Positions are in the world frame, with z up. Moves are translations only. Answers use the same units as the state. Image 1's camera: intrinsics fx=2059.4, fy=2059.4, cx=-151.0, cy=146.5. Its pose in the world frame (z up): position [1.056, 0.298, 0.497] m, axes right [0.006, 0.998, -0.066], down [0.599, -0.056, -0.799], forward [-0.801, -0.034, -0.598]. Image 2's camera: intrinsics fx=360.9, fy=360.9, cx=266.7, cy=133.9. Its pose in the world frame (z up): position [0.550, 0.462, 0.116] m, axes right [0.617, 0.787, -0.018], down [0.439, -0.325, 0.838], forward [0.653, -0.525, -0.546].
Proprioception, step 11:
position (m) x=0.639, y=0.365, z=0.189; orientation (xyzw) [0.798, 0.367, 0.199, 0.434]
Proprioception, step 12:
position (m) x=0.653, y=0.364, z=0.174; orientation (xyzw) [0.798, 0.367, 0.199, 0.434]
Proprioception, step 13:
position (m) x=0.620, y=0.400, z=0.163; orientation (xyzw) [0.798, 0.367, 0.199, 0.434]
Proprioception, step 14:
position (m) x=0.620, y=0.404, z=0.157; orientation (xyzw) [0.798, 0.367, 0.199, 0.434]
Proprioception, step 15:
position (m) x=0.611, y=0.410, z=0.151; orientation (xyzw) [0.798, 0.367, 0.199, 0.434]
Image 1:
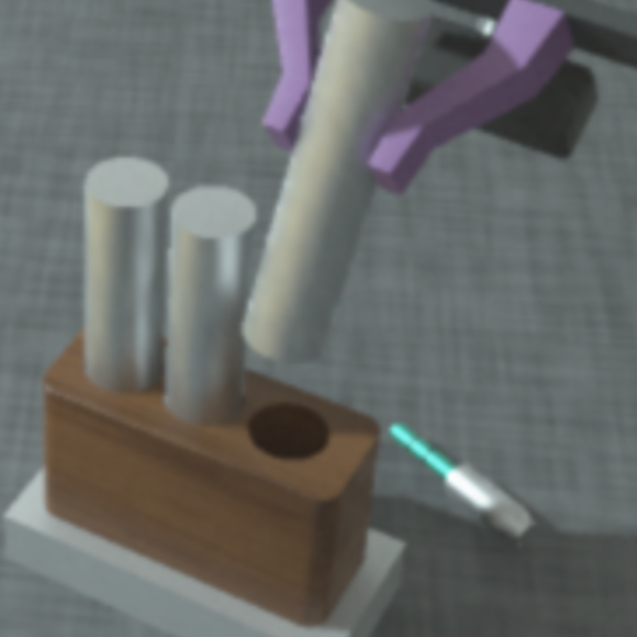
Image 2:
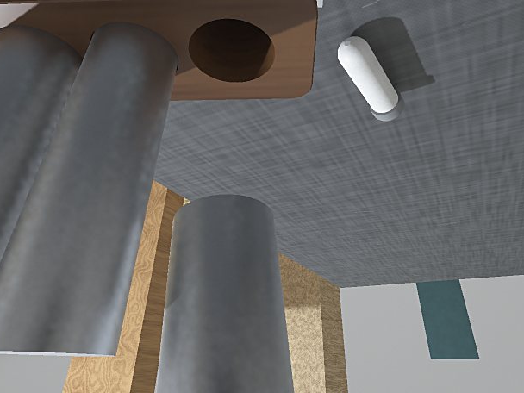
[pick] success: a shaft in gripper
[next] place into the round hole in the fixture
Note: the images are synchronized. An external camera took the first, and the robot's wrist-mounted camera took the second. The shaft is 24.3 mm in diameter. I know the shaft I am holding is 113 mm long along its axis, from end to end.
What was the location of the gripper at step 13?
x=0.620, y=0.400, z=0.163
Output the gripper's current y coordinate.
0.410 m
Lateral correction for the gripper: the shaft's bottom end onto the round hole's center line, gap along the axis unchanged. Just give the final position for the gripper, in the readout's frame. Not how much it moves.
x=0.603, y=0.416, z=0.151
